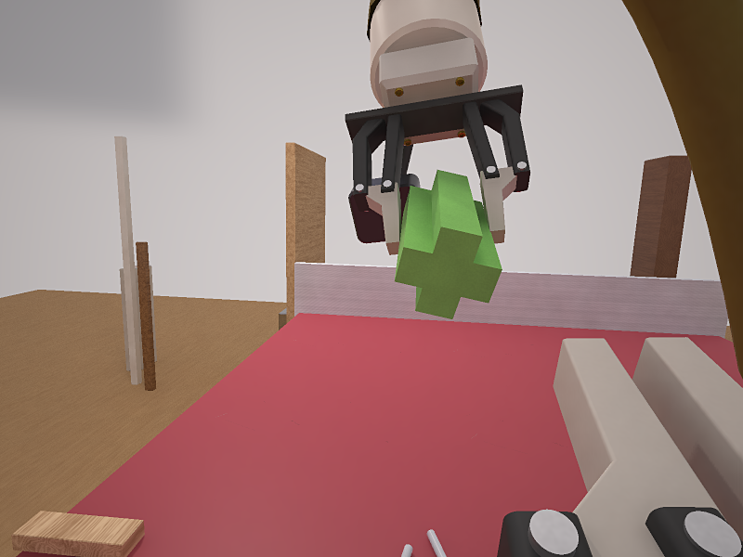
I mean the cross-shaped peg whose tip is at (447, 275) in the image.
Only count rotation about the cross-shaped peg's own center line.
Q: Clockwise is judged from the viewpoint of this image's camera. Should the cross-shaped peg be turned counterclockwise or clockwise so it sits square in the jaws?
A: counterclockwise
